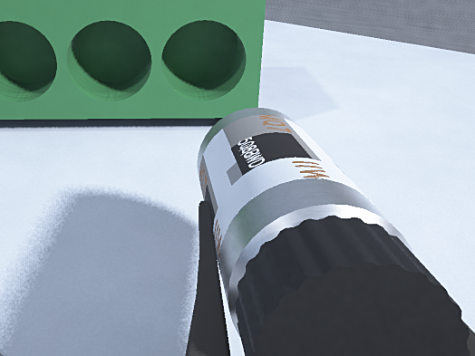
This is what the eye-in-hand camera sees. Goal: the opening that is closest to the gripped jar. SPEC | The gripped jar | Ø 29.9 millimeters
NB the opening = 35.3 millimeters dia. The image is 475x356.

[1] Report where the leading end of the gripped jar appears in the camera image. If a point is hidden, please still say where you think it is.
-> (253, 160)
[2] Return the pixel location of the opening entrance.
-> (203, 61)
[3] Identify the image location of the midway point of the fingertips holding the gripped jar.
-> (281, 207)
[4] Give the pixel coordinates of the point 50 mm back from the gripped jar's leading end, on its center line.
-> (312, 271)
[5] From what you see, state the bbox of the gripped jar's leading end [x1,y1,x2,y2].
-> [204, 113, 301, 204]
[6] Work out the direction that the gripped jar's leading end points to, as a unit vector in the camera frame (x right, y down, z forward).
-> [-0.02, -0.22, 0.97]
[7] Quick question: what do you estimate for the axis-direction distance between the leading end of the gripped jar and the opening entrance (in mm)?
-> 82.0 mm
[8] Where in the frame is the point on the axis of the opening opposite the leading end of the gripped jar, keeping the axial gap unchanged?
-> (232, 158)
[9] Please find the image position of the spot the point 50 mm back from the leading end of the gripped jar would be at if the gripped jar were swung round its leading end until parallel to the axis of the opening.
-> (306, 304)
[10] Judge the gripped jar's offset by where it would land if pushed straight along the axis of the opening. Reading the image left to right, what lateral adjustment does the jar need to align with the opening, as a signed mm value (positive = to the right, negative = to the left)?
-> -5.0 mm
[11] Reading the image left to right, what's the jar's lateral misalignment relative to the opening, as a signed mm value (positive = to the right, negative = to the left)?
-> +5.0 mm
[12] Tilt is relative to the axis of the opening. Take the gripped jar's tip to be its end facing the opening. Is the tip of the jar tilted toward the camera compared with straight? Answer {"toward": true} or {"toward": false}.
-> {"toward": false}
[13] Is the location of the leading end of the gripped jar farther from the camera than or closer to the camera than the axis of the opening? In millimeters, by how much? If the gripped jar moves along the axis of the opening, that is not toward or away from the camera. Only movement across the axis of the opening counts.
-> farther, 2.3 mm
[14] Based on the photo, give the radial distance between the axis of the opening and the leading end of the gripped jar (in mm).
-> 5.5 mm
